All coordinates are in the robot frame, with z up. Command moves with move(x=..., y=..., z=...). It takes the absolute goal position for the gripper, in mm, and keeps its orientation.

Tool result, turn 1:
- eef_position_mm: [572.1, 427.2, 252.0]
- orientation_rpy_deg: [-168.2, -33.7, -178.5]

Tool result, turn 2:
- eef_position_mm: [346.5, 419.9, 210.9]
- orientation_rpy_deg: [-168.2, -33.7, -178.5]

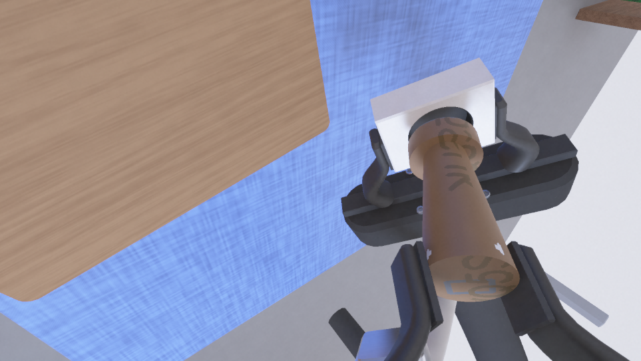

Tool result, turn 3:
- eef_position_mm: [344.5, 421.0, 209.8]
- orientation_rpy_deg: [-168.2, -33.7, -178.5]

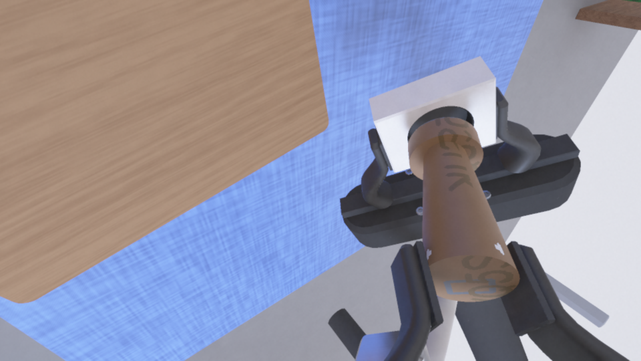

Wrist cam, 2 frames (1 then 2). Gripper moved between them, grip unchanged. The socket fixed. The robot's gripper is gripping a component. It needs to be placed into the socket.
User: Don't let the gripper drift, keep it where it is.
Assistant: move(x=344.5, y=421.0, z=209.8)
